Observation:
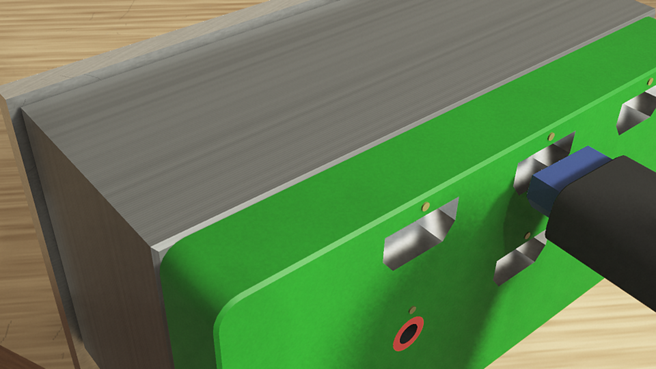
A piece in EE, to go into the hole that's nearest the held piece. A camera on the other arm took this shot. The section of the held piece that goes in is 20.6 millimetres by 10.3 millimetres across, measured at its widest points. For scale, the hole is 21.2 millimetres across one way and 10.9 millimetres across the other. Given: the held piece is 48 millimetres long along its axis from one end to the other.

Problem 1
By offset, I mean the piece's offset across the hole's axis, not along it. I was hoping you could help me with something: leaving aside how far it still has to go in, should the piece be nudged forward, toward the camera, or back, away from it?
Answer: forward
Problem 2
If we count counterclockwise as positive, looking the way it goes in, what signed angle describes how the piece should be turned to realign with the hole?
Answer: 2°
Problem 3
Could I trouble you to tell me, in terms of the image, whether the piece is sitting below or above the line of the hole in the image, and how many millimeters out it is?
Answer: Below, 1.0 mm
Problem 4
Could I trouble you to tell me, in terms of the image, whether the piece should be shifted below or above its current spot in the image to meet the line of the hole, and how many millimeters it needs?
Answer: Above, 1.0 mm
